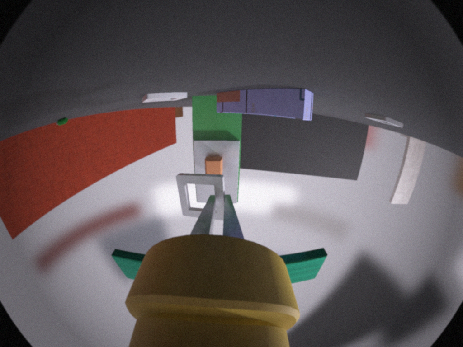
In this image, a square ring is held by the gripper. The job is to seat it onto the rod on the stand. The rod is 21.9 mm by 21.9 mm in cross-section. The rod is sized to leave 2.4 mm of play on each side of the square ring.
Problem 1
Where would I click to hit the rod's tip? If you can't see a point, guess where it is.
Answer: (213, 167)

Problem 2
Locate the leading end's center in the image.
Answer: (202, 195)

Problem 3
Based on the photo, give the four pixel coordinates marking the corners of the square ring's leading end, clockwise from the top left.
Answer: (178, 172), (224, 174), (226, 217), (185, 212)

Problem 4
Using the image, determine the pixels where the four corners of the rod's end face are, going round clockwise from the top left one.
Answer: (206, 161), (220, 161), (220, 174), (206, 174)

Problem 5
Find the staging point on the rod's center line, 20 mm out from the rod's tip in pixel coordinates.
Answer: (211, 173)

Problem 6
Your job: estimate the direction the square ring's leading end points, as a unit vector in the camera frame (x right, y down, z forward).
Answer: [0.18, -0.34, 0.92]

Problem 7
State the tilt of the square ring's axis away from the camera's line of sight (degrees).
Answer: 34

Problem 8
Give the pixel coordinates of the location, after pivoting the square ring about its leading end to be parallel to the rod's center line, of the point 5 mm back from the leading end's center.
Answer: (201, 198)

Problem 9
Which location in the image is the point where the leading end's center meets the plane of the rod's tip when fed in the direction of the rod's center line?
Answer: (210, 168)

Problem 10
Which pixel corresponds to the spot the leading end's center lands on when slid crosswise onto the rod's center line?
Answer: (206, 195)

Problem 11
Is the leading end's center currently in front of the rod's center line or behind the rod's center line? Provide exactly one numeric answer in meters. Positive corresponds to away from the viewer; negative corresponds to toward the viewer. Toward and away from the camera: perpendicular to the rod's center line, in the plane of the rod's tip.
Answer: 0.001

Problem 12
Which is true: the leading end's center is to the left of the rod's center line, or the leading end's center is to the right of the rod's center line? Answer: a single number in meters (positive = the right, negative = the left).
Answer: -0.004

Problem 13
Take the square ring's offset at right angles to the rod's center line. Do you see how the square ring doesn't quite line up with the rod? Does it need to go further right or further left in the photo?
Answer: It needs to go further right.
